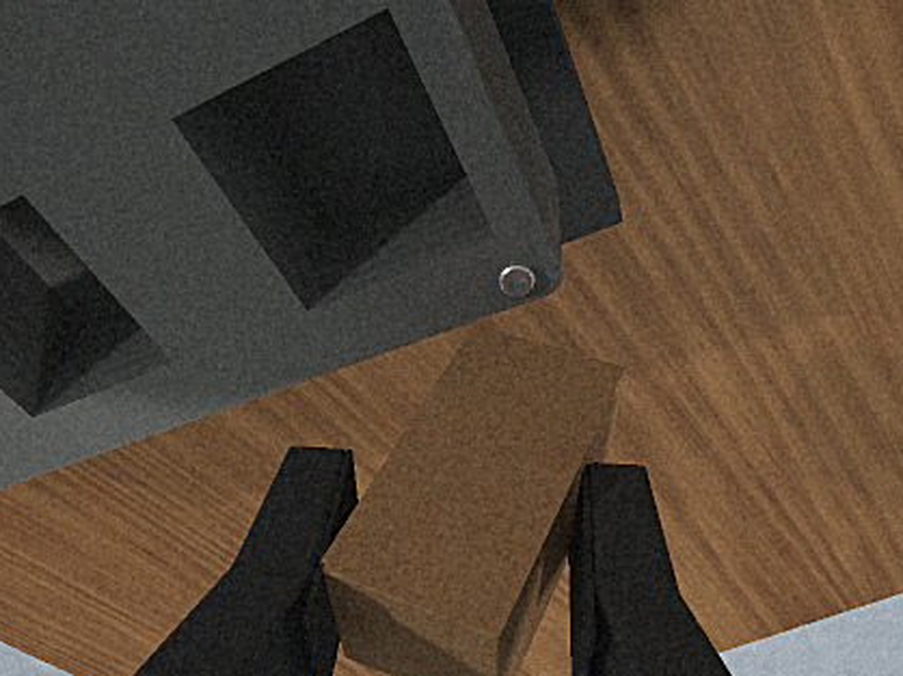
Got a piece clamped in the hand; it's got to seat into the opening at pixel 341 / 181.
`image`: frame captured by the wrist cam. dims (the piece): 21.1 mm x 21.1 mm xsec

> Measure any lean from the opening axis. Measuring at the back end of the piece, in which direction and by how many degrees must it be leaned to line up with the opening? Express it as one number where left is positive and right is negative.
-21°
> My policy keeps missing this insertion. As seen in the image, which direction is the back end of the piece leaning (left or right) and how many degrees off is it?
Left, 21 degrees
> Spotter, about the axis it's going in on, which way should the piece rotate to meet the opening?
Counterclockwise
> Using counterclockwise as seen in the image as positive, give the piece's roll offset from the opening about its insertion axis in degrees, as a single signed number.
-25
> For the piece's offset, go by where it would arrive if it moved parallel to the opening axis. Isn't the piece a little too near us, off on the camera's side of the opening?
No
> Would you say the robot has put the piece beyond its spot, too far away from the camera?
Yes
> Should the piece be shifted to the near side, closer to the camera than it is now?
Yes
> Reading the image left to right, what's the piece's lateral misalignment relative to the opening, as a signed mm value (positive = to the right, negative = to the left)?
+29.1 mm
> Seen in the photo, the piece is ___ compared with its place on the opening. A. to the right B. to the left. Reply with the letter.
A
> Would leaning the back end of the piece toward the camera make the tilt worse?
No
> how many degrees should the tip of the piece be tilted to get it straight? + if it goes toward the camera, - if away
-8°
